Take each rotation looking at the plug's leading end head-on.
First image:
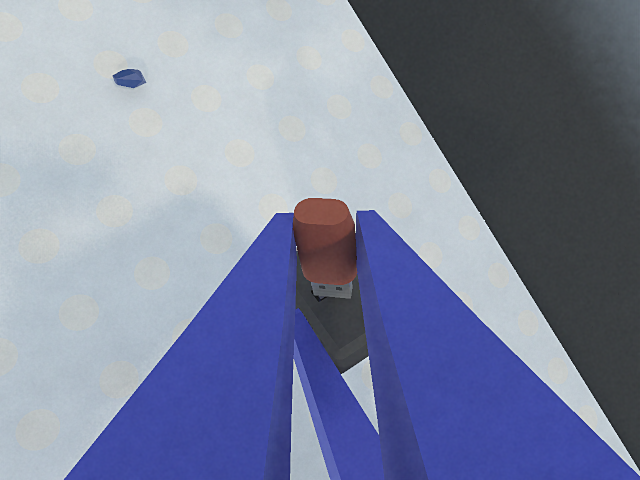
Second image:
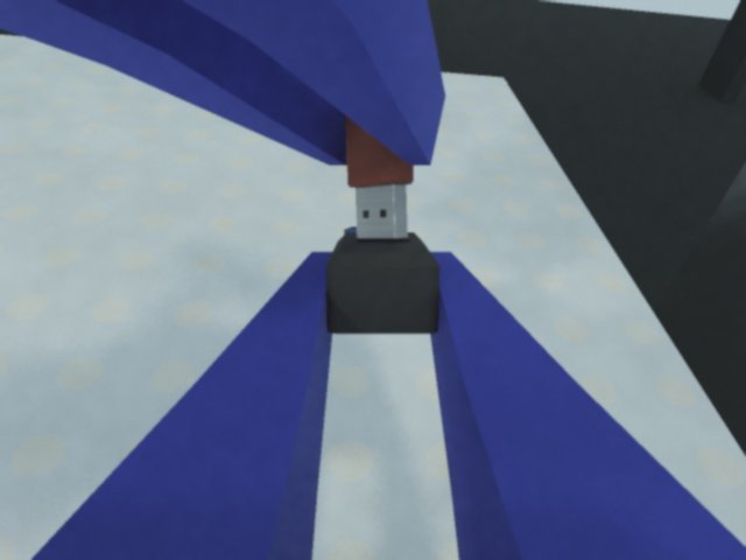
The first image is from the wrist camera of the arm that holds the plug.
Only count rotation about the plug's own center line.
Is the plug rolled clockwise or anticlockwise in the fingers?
Anticlockwise
